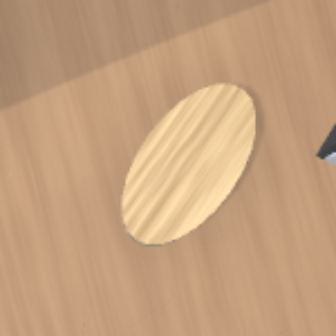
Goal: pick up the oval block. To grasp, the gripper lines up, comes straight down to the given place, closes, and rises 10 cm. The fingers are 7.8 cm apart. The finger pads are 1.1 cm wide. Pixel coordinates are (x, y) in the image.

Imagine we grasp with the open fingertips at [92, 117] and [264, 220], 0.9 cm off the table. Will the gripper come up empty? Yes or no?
No
